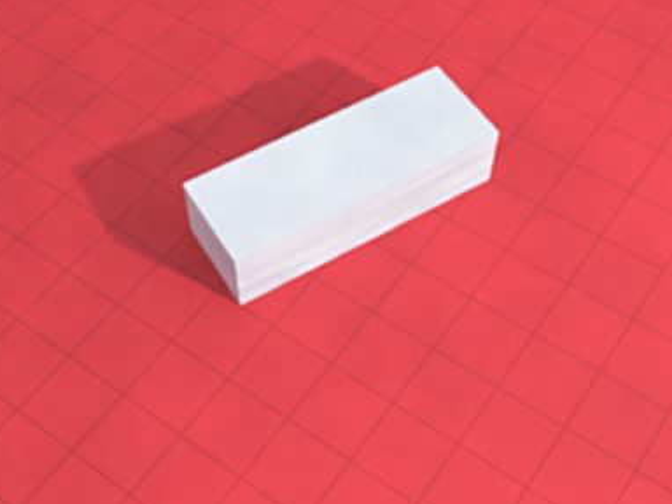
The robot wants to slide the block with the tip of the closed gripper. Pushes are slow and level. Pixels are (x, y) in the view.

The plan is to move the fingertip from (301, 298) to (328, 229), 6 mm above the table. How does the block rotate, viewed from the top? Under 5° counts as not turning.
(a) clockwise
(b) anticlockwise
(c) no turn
a
